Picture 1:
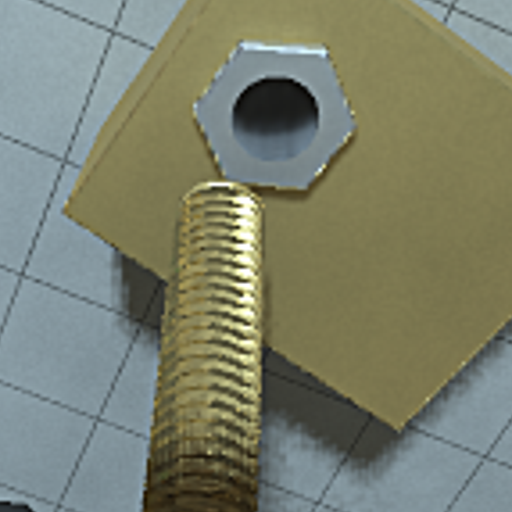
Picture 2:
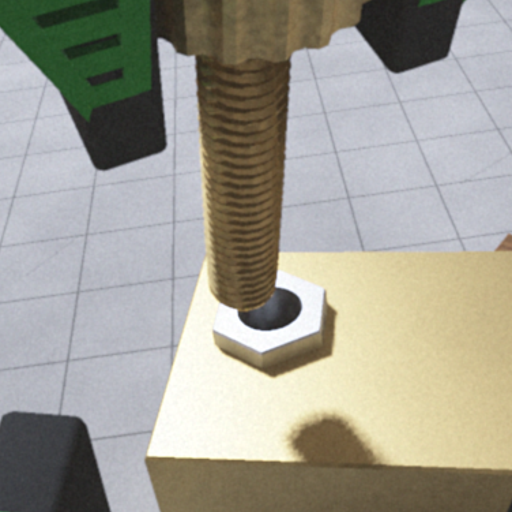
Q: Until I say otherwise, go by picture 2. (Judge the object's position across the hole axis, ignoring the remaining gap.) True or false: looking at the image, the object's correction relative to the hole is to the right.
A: True

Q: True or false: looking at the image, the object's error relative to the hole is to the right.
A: False

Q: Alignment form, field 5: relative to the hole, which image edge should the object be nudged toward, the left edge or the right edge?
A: Right edge

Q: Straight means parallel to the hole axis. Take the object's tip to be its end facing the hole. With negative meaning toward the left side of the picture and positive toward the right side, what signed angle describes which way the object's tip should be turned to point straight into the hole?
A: +5°

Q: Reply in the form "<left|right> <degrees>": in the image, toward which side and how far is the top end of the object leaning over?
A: right 5

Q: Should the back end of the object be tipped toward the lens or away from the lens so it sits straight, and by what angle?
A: Away from the lens, 19°

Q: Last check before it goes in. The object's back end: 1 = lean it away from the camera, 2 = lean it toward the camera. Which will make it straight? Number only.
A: 1

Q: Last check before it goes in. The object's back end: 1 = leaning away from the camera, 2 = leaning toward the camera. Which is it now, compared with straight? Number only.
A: 2

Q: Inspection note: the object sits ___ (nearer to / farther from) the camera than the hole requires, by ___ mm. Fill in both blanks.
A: Nearer to, 8.6 mm

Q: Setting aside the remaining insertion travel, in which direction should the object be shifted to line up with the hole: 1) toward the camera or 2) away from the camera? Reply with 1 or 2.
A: 2
